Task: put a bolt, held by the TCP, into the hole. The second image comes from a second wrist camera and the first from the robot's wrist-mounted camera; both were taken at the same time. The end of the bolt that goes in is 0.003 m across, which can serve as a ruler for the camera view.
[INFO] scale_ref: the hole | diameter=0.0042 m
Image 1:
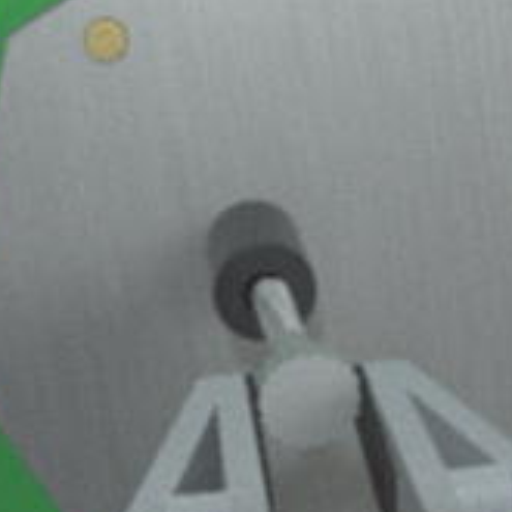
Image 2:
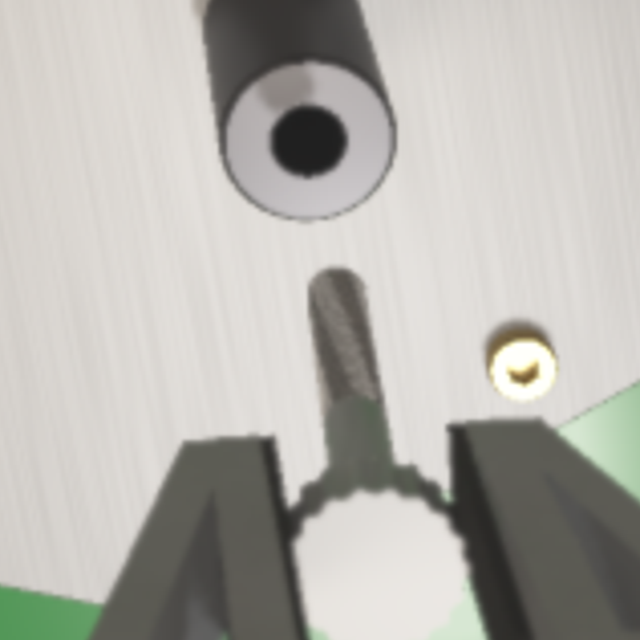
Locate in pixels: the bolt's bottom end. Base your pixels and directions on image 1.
(270, 294)
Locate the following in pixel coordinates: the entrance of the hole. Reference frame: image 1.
(265, 294)
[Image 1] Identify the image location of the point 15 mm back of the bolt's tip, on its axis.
(294, 359)
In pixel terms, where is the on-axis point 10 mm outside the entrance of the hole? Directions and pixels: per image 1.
(274, 331)
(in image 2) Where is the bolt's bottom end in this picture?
(336, 292)
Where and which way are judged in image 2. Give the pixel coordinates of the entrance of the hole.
(308, 141)
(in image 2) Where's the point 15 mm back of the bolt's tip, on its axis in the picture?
(360, 460)
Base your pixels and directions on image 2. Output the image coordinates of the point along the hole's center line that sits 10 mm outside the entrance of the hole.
(328, 229)
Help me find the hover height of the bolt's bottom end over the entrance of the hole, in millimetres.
10
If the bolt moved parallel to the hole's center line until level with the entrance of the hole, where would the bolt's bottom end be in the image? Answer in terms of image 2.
(315, 200)
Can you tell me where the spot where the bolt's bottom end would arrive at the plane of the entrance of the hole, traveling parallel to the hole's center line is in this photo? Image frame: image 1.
(261, 259)
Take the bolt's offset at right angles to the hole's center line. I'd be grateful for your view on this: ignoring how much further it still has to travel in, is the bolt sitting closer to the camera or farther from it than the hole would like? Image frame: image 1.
closer
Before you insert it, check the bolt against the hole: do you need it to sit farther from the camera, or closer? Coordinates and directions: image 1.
Farther
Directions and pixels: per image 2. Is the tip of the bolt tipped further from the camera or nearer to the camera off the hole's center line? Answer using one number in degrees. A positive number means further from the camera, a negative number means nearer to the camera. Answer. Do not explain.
0.7
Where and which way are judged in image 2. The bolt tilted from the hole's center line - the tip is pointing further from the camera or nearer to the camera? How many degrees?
0.7° further
